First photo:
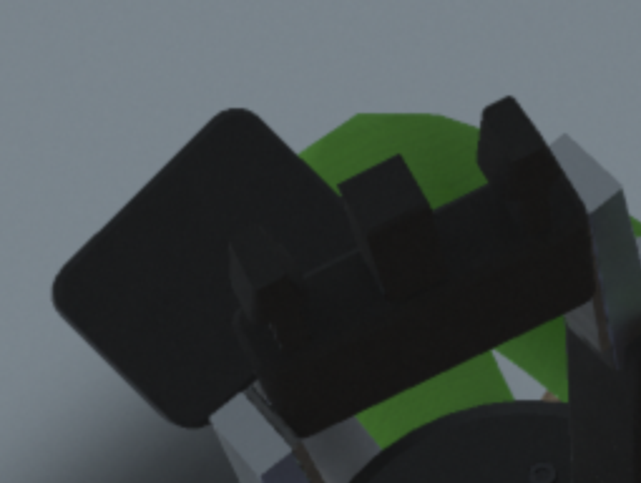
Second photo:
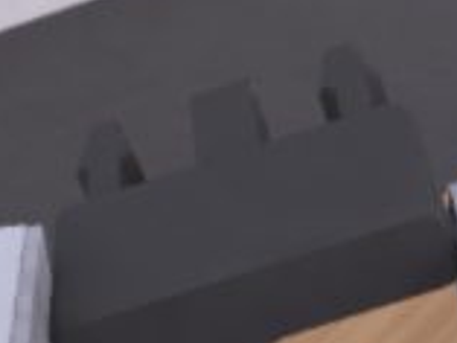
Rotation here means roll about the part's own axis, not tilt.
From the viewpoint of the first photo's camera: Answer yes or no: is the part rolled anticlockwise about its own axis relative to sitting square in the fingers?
no
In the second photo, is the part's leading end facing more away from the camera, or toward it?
away
